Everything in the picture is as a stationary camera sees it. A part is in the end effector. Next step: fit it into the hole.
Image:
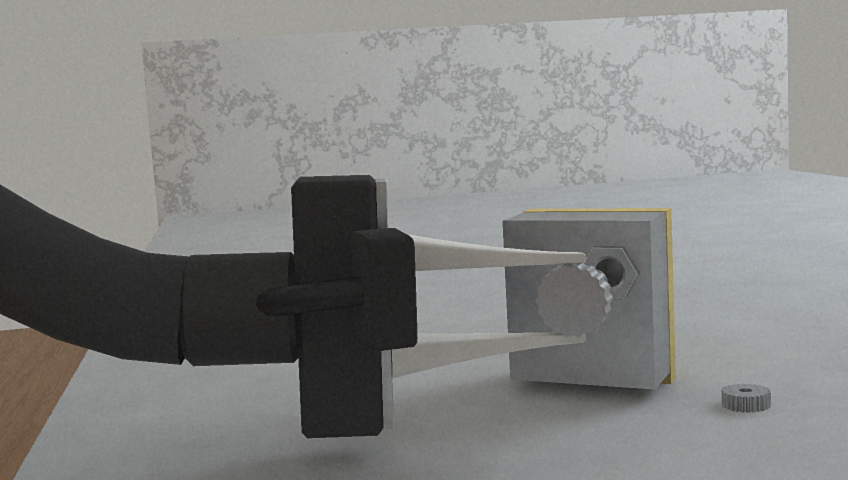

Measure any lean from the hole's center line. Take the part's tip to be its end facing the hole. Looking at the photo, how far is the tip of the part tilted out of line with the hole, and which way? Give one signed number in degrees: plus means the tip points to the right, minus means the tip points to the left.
-3°
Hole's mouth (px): [607, 273]
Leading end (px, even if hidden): [594, 282]
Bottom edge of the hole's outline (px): [607, 288]
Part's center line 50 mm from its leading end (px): [571, 301]
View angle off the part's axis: 18°
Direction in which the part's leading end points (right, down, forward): [0.38, -0.16, 0.91]
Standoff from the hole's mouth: 27 mm
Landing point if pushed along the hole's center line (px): [607, 273]
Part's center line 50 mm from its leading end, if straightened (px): [567, 300]
